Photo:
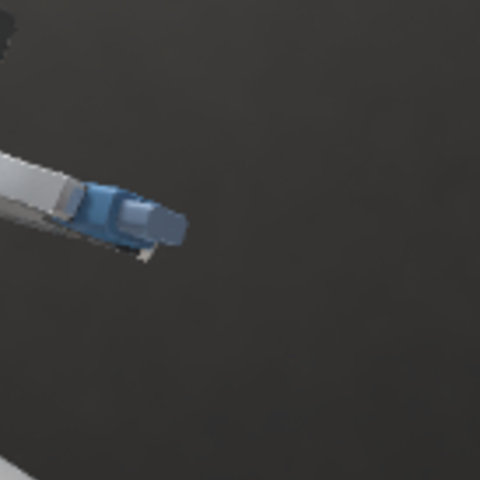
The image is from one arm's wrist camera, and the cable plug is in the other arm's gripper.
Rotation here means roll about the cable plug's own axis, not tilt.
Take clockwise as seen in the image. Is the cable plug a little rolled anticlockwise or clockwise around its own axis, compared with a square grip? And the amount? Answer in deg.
anticlockwise, 6°

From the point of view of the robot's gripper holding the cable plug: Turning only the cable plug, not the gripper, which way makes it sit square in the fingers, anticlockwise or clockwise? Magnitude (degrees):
anticlockwise, 6°
